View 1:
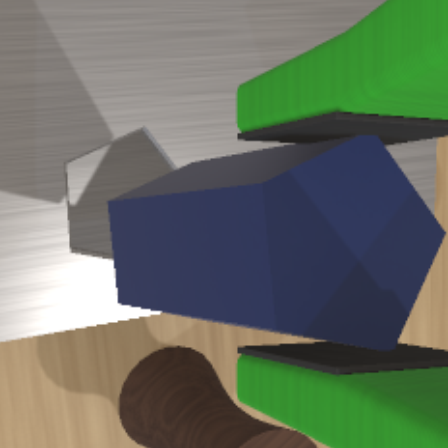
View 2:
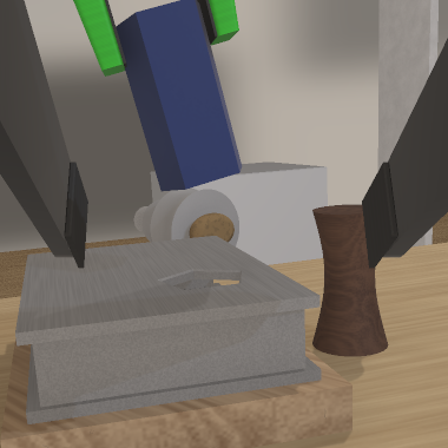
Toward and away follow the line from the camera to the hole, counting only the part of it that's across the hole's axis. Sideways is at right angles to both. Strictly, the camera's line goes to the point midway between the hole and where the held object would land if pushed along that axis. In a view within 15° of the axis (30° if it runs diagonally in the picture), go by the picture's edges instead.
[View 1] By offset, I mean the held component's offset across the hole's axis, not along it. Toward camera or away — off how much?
1.9 mm toward the camera.
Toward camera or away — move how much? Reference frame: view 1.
1.9 mm away from the camera.
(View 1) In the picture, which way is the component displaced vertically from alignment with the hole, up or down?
Down
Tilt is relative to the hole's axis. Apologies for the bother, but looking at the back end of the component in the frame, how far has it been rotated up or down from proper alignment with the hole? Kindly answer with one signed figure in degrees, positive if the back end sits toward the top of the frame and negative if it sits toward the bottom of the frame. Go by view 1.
+11°
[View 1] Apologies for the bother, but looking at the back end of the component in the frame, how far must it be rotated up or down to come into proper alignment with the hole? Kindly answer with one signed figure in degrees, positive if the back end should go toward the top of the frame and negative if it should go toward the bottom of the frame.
-11°
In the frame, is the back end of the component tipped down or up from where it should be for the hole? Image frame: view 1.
up
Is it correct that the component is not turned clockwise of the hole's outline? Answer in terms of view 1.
No
